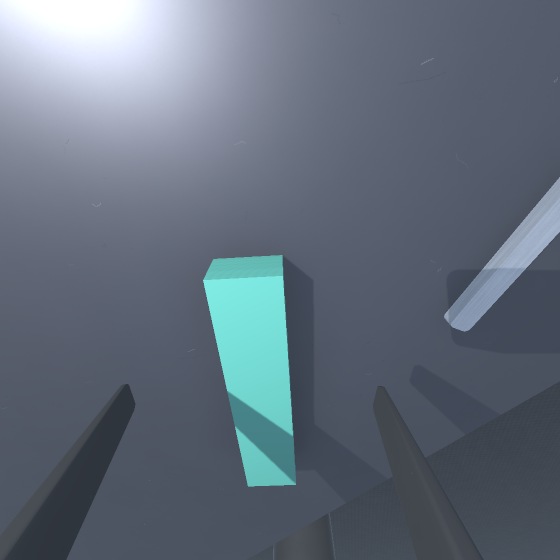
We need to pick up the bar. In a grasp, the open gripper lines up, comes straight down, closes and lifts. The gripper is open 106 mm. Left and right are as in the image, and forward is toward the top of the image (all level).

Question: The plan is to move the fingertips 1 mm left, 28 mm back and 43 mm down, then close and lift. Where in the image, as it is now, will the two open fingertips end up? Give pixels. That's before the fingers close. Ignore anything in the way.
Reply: (173, 366) and (345, 367)

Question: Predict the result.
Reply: It's held firmly, and lifts cleanly.

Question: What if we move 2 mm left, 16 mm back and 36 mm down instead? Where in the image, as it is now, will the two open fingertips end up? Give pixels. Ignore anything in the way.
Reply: (164, 361) and (349, 362)

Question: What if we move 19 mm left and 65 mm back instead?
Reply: (126, 476) and (320, 476)
